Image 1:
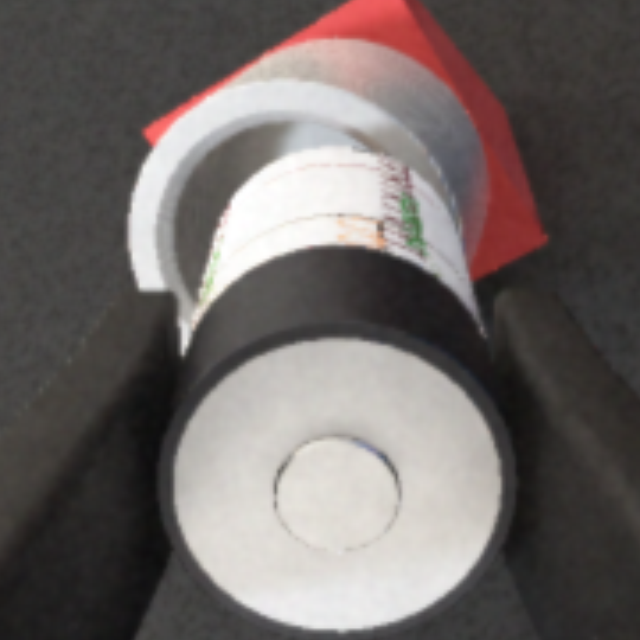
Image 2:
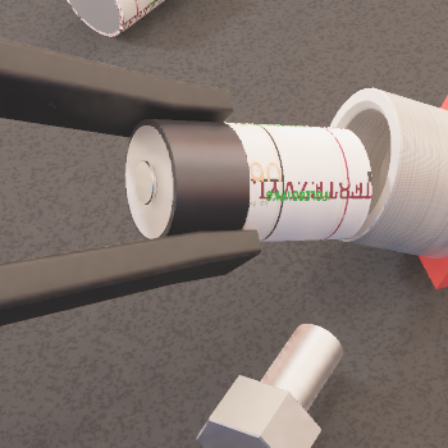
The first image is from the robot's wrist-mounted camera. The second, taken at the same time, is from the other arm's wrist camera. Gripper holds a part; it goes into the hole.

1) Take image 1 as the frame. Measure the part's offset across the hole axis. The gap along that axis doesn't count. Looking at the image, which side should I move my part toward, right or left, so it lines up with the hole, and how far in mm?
Left, 7.2 mm
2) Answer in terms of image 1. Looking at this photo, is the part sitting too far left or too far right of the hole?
It's sitting too far right.
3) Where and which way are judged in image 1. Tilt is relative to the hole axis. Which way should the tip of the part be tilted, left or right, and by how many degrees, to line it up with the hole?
Right, 11 degrees
